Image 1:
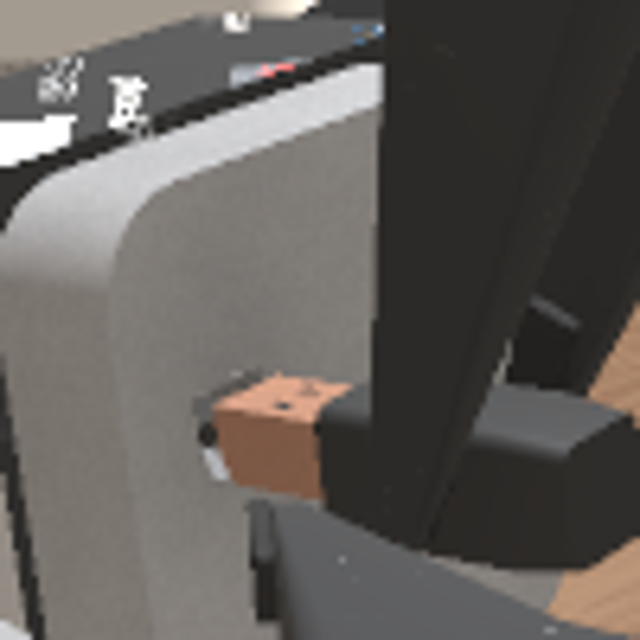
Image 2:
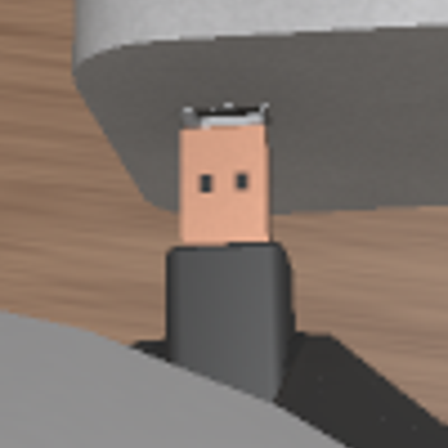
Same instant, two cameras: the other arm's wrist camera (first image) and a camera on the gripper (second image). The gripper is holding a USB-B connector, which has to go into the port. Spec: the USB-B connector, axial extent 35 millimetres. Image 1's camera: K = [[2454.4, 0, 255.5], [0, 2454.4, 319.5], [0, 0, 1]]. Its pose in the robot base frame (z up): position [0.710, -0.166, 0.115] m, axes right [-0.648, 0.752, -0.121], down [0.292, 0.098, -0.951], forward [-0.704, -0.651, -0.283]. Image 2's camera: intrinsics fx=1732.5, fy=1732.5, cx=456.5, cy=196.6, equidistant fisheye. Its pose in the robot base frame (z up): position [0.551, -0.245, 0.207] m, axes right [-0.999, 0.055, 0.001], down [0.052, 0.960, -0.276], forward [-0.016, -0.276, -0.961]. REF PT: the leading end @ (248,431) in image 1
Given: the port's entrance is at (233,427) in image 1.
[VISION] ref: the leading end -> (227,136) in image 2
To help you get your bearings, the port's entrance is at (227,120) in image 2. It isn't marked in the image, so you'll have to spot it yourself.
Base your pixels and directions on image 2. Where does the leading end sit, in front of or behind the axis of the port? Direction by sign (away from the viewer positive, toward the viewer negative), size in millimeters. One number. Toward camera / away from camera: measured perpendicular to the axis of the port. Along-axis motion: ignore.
0
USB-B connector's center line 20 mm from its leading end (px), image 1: (441,464)
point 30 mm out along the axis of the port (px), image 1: (530,477)
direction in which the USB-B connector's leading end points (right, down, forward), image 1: [-0.75, -0.10, 0.65]
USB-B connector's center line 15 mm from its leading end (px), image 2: (230,287)
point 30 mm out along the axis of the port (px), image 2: (234,428)
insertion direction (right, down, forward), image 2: [-0.05, -0.96, 0.28]
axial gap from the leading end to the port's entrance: 2 mm
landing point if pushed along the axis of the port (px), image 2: (227,121)
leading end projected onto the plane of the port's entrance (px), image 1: (233,429)
